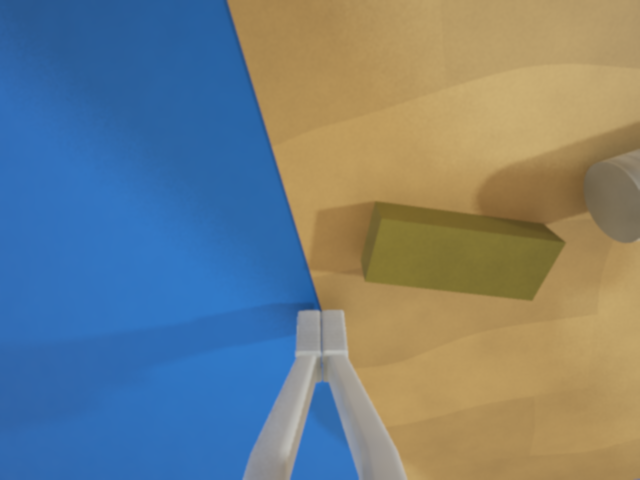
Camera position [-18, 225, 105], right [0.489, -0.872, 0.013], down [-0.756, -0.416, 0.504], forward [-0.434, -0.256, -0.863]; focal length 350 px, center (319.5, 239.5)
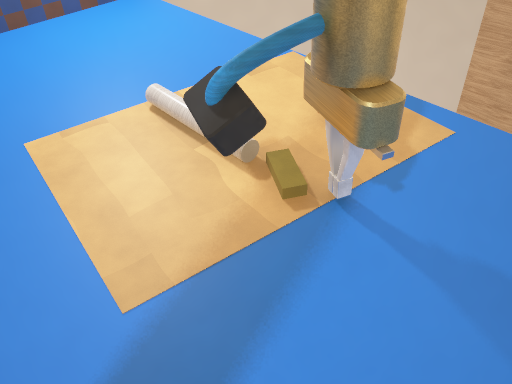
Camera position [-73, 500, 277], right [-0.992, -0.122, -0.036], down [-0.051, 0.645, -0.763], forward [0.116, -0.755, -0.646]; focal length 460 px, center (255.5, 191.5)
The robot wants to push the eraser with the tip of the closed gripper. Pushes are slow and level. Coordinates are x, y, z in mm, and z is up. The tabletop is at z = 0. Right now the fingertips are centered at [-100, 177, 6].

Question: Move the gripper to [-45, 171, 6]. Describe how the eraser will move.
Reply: It slides, and turns clockwise by about 50° (seen from above).
